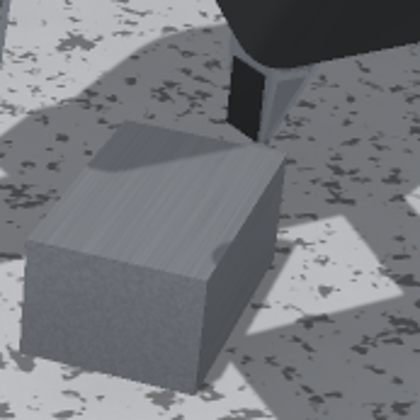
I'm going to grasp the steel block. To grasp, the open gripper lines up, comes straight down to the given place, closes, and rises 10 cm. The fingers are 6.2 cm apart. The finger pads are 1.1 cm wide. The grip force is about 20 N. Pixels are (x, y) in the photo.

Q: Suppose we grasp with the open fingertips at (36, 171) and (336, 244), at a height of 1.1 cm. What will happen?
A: It's held firmly, and lifts cleanly.
